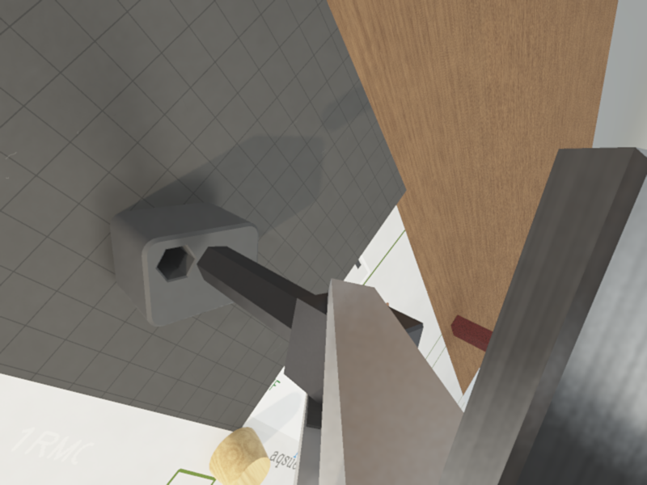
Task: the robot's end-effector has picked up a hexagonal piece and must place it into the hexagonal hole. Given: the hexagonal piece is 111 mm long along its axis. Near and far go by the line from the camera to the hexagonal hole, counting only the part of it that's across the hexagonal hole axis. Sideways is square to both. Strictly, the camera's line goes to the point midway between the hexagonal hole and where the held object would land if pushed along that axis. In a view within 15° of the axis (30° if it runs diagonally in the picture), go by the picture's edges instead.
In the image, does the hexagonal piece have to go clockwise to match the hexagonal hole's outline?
No.
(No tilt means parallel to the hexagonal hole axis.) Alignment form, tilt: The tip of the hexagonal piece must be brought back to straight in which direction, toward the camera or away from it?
The tip must be brought back 2° toward the camera.
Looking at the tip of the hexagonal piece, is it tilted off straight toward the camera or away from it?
Away
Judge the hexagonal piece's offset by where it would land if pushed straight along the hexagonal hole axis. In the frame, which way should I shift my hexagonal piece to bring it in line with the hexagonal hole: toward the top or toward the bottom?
bottom
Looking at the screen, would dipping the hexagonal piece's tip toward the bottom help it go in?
No
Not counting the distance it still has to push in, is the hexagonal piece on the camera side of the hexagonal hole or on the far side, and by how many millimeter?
On the far side, 2 mm.
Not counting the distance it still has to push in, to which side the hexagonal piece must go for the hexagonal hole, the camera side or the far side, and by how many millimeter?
To the camera side, 2 mm.
